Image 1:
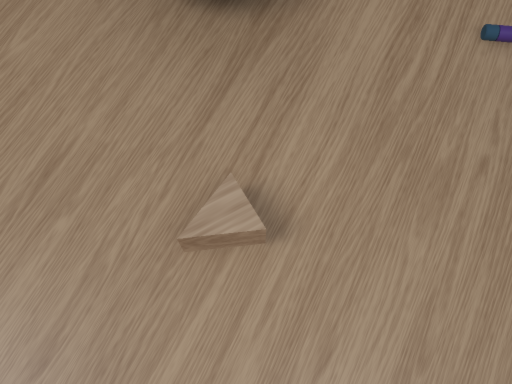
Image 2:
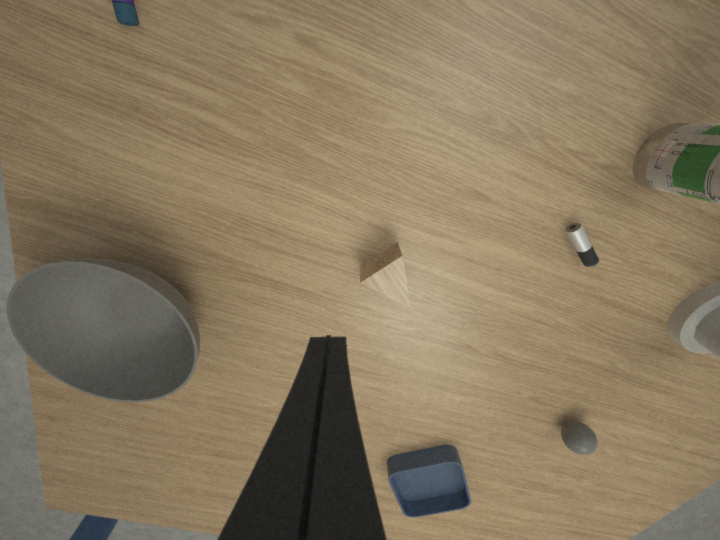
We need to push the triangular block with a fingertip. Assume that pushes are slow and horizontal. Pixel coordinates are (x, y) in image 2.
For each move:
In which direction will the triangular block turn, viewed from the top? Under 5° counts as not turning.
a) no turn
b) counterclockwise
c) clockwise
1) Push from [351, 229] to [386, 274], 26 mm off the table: a
